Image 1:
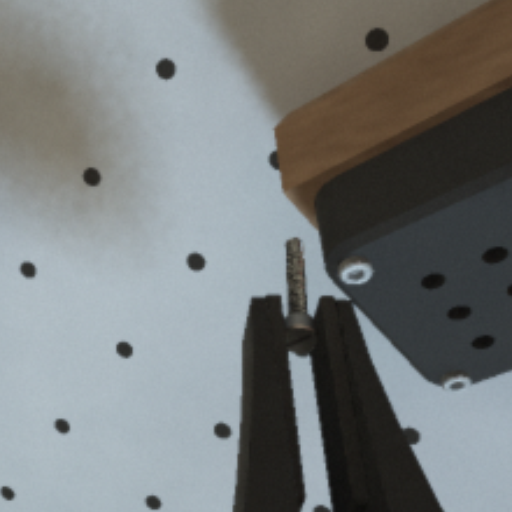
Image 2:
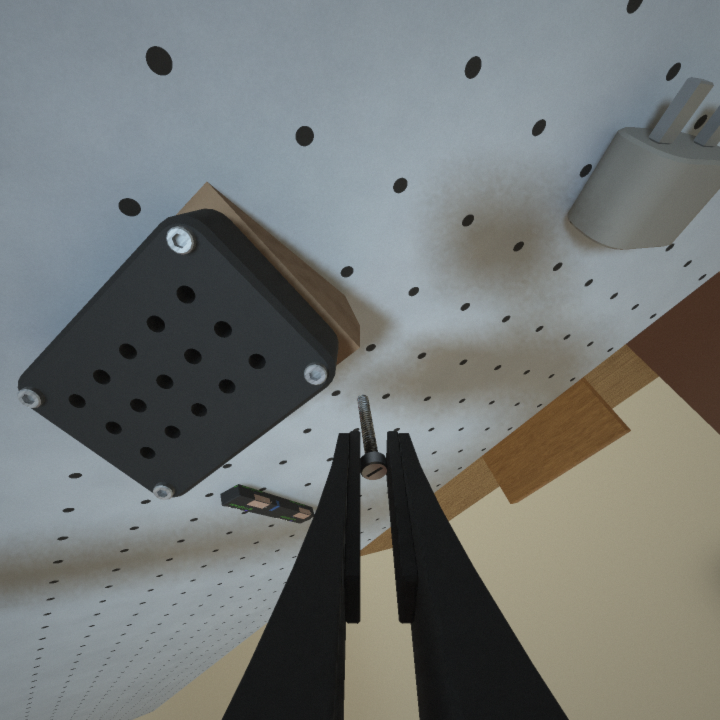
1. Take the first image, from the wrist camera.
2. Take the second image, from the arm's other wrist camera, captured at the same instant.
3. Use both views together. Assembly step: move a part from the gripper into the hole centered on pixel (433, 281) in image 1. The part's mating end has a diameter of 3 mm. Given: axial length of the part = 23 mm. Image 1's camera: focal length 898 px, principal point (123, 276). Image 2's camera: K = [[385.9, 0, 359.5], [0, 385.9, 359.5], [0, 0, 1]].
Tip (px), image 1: (294, 244)
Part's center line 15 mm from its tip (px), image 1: (297, 304)
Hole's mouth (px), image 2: (257, 361)
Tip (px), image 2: (362, 398)
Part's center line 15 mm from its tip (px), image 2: (369, 442)
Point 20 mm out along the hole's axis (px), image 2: (232, 406)
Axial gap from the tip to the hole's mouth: 1.4 mm
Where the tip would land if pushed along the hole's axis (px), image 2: (362, 395)
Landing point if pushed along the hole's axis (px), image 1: (293, 237)
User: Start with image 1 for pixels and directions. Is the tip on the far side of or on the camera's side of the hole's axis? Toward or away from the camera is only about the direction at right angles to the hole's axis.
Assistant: Camera's side
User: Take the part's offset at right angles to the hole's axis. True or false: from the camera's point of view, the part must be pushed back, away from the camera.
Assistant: True
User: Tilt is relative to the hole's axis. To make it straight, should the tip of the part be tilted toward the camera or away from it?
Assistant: The tip should be tilted 10° toward the camera.
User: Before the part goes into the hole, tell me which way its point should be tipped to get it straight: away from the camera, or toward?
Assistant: Toward
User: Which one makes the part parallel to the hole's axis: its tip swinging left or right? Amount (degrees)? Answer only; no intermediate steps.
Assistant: 2° left
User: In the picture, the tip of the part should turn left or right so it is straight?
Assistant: left
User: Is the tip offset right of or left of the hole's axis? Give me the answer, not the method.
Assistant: Left
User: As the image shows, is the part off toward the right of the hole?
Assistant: No
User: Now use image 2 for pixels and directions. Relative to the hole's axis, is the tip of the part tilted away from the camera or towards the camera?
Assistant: Towards
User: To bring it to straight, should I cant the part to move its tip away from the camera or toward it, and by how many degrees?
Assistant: Tip away from the camera, 7°
